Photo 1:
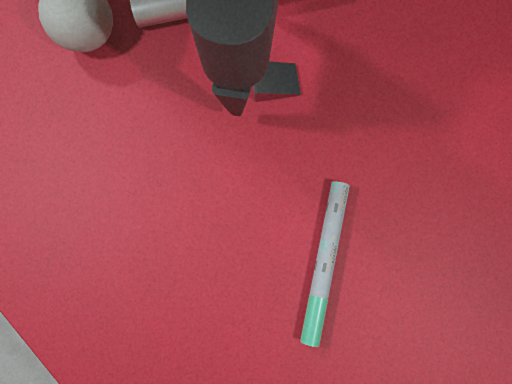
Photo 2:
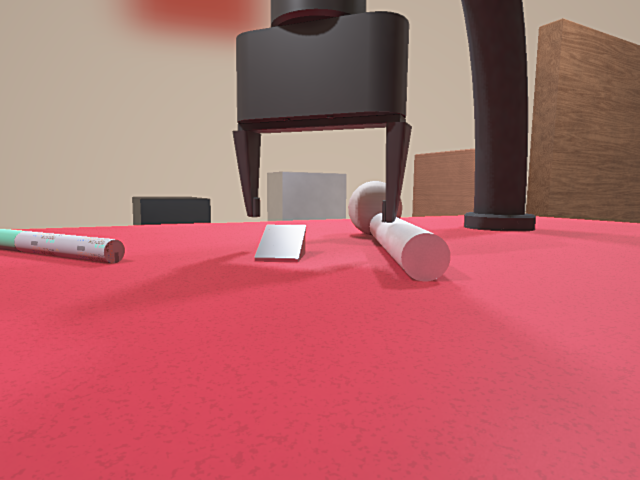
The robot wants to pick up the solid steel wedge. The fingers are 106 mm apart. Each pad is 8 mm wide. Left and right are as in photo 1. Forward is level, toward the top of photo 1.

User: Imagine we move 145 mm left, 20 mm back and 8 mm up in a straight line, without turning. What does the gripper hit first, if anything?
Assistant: The ball
